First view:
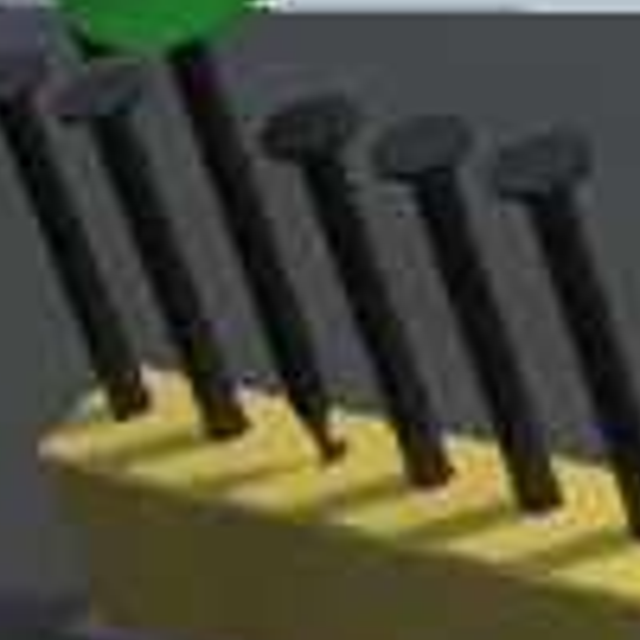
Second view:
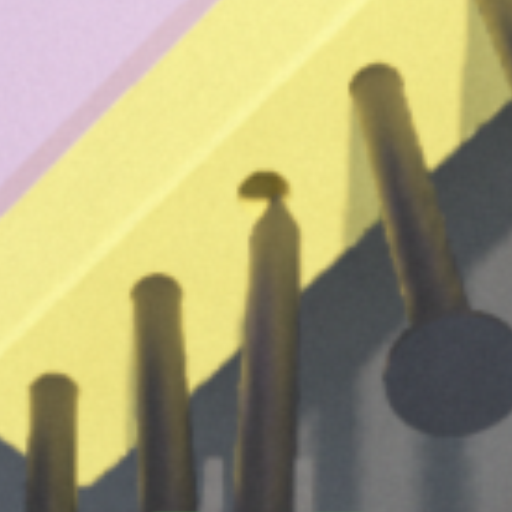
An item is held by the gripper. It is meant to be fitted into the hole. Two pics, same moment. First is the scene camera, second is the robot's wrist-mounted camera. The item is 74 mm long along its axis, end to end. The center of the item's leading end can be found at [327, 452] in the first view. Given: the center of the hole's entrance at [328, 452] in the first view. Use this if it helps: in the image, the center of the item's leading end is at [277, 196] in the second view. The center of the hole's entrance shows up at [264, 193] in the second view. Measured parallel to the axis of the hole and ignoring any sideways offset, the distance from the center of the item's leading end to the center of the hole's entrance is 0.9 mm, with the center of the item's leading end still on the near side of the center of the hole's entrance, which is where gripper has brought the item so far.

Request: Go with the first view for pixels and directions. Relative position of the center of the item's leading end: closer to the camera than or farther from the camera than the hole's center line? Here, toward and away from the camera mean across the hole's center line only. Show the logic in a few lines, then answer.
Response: The first view: tip at [327, 452], hole at [328, 452]
The second view: tip at [277, 196], hole at [264, 193]
Let g be the gap along the axis, d the offset away from the first view's camera, and s the offset to the right in the first view
s ≈ 0.0 mm
In the first view it looks 0.0 mm out along the axis: 0.84 g + 0.55 d = 0.0
In the second view it looks 1.3 mm across the axis (right is positive): -1.0 d + 0.03 s = 1.3
Solving: g = 0.9 mm, d = -1.3 mm
=> closer

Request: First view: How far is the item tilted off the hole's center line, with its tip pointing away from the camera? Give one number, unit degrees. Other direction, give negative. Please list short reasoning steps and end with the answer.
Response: If it were straight, the item would be seen about 57° from end-on
It's seen about 63° from end-on
Its tail end leans 63 - 57 = 6° farther from the camera, so its tip points closer to the camera
=> -6
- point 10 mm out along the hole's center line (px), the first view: [303, 384]
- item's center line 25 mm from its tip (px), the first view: [263, 268]
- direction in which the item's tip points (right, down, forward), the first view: [0.31, 0.85, 0.42]
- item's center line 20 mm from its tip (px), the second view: [273, 307]
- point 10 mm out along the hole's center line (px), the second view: [272, 246]
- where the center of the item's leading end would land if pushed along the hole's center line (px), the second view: [276, 192]
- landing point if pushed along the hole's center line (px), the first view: [329, 458]
